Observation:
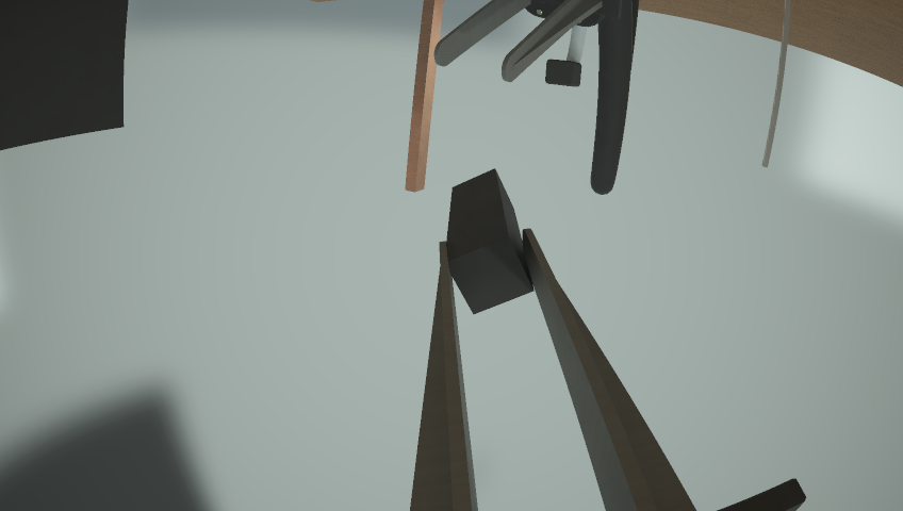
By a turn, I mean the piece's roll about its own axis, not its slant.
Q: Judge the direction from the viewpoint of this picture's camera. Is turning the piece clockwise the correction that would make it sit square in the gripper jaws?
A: Yes

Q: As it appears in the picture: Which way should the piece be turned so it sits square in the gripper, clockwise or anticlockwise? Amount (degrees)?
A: 18 degrees clockwise

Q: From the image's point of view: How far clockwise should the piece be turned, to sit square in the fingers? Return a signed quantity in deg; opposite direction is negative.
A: 18
